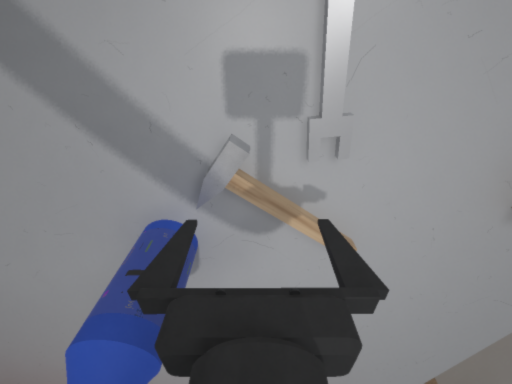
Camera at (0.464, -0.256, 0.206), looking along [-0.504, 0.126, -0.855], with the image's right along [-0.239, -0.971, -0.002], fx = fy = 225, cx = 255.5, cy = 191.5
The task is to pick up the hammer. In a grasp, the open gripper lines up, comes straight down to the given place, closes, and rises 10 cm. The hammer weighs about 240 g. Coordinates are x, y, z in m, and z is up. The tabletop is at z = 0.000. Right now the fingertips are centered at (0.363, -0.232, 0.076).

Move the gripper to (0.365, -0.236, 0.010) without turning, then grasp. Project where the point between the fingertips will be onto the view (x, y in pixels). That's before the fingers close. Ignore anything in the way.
(260, 175)

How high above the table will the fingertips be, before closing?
0.010 m

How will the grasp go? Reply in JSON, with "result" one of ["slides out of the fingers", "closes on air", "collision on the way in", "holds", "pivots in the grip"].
{"result": "collision on the way in"}

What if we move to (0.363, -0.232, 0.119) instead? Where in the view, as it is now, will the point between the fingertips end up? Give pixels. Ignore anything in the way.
(257, 268)

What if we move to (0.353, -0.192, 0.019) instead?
(220, 199)

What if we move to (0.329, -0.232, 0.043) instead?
(265, 226)

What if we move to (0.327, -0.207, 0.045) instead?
(240, 233)

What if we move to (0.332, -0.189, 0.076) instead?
(216, 259)

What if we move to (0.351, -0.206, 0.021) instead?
(234, 199)

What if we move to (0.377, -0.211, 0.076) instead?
(224, 211)

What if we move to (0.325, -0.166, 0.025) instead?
(205, 229)
